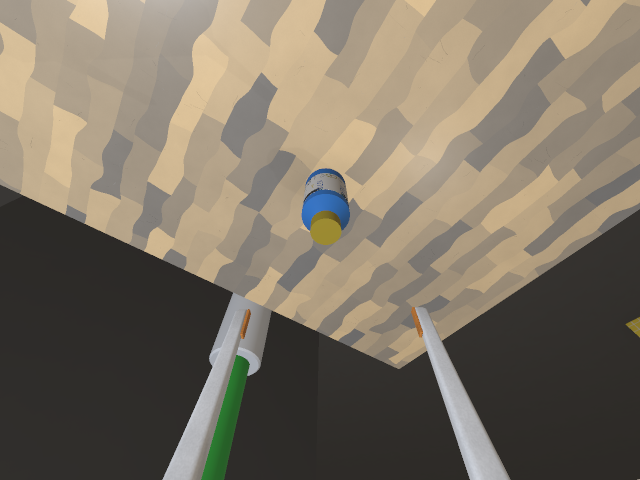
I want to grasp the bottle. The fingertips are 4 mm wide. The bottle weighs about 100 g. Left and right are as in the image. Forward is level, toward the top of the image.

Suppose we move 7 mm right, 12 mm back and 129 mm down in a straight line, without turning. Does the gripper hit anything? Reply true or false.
false
